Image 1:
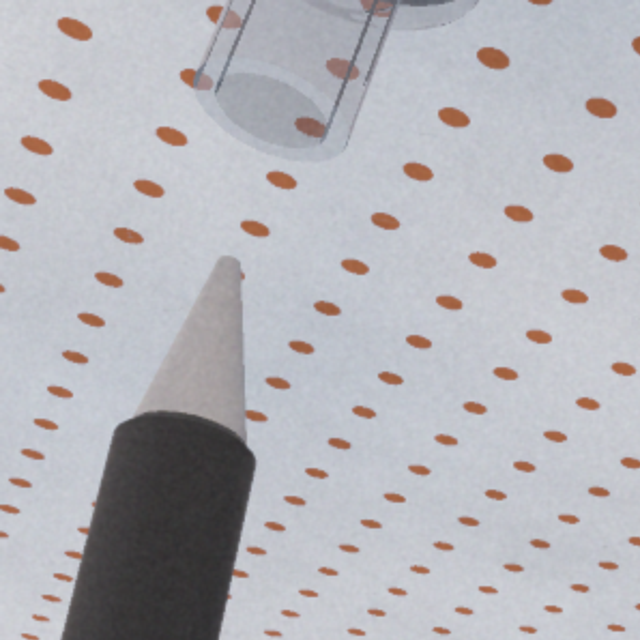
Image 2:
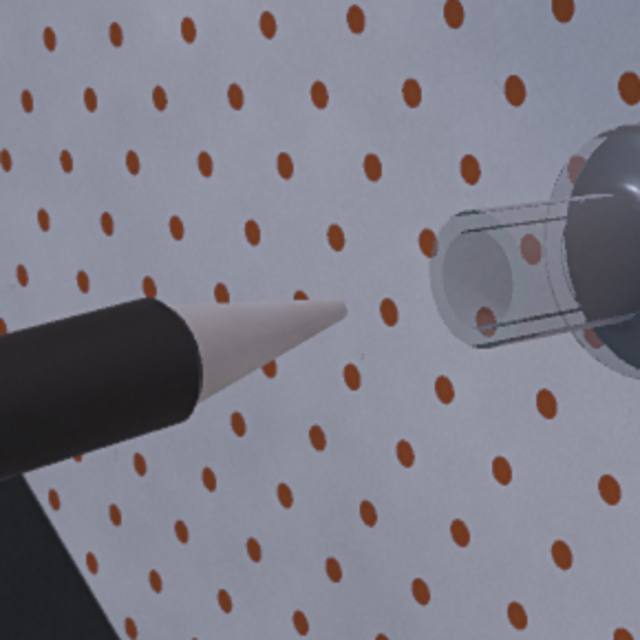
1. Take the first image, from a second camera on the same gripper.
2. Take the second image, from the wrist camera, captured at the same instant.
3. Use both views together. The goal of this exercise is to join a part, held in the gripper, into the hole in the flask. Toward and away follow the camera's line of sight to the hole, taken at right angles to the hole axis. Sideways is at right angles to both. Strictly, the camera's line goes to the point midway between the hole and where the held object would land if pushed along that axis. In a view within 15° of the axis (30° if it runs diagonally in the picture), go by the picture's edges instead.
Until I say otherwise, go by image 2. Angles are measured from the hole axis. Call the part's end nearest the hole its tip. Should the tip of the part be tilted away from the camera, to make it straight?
Yes

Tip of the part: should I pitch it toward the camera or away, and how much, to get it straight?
Away, 4°

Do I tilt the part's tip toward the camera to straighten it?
No.

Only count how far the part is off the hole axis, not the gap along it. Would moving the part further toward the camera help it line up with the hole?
Yes

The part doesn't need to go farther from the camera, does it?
No, it doesn't.

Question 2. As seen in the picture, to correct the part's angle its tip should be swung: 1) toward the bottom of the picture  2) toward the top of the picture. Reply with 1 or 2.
1
